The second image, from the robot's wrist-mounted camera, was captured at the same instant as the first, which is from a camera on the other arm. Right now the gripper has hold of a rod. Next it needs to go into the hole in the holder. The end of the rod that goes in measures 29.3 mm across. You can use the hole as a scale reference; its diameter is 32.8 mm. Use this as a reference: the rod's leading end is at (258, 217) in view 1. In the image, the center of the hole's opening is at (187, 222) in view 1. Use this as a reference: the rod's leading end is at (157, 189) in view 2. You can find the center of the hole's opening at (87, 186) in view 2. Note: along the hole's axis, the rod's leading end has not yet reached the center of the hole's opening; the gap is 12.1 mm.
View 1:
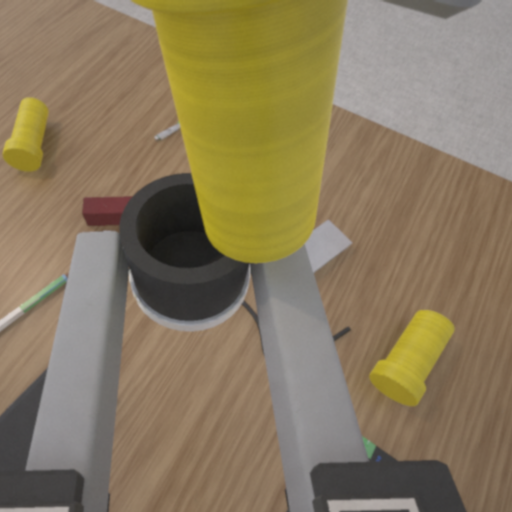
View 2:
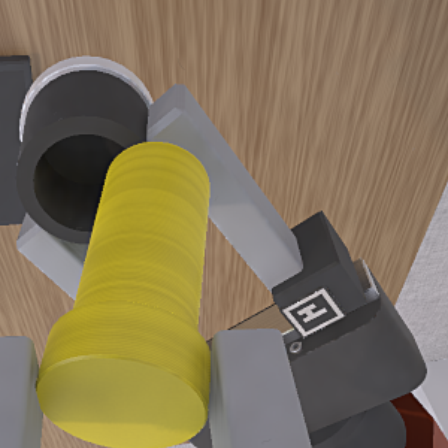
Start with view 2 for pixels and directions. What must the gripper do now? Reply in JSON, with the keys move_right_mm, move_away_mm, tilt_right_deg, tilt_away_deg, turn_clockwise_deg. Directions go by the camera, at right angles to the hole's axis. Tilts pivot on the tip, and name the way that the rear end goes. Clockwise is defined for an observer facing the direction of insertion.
{"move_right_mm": -20.0, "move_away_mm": 5.9, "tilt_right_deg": 9, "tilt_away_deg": -4, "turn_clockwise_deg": 0}
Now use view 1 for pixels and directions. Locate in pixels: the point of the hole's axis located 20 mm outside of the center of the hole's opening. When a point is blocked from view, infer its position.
(186, 177)
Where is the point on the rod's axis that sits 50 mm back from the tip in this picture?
(247, 16)
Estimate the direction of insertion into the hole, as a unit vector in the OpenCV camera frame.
[0.03, 0.52, 0.86]
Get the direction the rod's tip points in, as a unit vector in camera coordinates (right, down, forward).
[0.20, 0.55, 0.81]
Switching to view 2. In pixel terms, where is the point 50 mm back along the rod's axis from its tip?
(133, 326)
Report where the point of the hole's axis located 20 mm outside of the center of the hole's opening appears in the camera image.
(86, 227)
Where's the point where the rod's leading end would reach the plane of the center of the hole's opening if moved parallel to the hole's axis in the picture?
(154, 166)
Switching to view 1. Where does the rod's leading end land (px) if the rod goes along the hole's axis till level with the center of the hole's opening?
(252, 242)
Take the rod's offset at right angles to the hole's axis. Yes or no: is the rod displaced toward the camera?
Yes
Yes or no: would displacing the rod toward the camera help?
No
